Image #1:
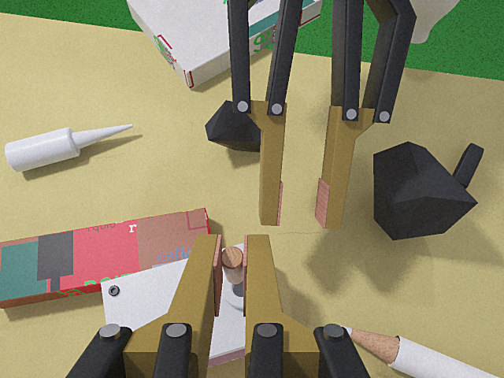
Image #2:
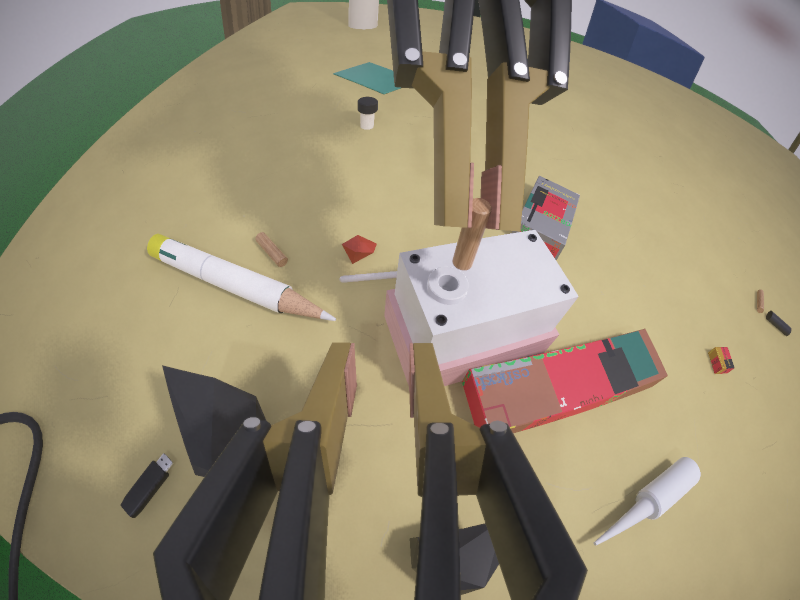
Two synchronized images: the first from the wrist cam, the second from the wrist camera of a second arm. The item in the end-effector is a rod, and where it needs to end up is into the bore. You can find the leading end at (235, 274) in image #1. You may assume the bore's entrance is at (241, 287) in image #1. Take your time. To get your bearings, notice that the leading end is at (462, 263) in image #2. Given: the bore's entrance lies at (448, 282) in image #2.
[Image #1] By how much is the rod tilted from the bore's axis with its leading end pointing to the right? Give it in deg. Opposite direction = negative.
0
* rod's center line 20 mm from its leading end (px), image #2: (473, 227)
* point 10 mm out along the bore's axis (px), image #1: (241, 283)

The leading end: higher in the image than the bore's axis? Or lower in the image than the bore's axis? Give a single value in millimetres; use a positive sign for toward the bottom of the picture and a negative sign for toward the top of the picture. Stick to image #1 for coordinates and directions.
-2.5

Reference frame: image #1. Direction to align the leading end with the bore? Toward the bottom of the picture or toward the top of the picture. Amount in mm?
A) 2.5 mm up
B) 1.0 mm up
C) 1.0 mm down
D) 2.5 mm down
D
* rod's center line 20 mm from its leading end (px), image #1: (233, 263)
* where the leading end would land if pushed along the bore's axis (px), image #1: (236, 281)
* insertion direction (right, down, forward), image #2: [-0.08, 0.56, 0.82]

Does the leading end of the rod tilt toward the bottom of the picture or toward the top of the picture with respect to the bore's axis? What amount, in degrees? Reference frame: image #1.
0°
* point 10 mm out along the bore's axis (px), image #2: (453, 267)

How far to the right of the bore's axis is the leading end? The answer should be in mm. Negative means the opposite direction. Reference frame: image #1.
-2.2

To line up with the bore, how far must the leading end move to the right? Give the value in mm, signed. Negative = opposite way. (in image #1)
2.2
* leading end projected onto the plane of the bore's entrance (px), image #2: (454, 287)
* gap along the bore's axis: 15.7 mm
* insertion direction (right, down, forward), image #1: [0.00, 0.39, 0.92]

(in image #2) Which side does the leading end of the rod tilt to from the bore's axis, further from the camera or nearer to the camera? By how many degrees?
0°
